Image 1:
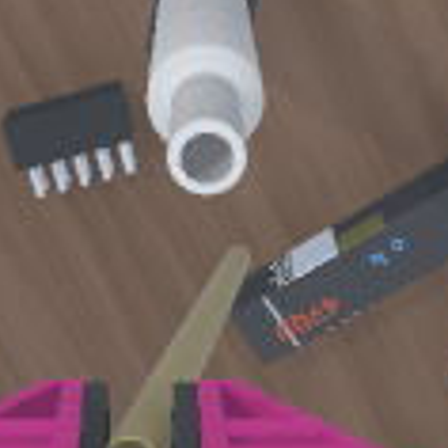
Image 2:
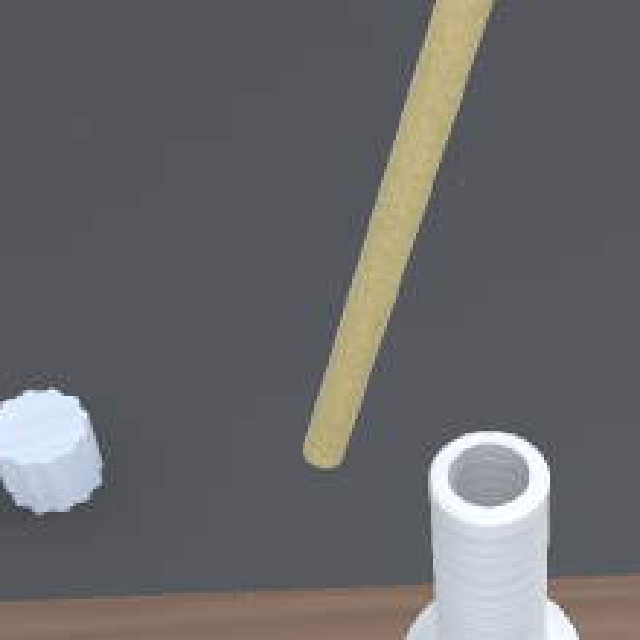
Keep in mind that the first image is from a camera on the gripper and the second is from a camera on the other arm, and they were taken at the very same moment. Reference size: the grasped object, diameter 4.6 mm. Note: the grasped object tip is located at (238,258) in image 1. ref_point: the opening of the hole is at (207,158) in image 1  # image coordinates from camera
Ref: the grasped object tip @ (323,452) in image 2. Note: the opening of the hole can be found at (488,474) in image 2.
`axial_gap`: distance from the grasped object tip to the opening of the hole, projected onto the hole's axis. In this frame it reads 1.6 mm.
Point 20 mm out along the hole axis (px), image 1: (208,198)
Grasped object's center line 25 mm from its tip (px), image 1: (227,279)
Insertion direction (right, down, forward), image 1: [0.04, -0.35, 0.94]
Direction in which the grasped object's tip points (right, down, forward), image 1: [0.15, -0.08, 0.99]
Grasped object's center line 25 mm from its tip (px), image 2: (371,297)
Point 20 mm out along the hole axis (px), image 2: (486,349)
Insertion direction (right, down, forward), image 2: [0.01, 0.53, 0.85]
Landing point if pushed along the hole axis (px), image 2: (324,461)
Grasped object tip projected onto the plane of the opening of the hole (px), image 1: (238,254)
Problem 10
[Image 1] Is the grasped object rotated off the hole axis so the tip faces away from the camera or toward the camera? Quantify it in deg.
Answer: Away, 16 degrees
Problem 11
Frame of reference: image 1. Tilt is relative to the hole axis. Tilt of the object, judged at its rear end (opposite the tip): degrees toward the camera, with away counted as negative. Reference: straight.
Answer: 16°
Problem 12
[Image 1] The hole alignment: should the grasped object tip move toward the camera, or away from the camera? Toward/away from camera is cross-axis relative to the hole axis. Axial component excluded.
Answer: Toward
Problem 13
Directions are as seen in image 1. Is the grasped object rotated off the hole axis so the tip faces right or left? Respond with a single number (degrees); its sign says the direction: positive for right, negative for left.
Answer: 5
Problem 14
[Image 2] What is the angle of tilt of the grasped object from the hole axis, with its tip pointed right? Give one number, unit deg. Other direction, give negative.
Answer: -16
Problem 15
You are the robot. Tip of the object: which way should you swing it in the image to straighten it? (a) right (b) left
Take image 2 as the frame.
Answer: a
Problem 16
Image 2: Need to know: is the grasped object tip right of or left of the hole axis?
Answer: Left
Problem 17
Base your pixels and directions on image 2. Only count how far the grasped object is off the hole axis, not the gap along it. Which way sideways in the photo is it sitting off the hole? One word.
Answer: left
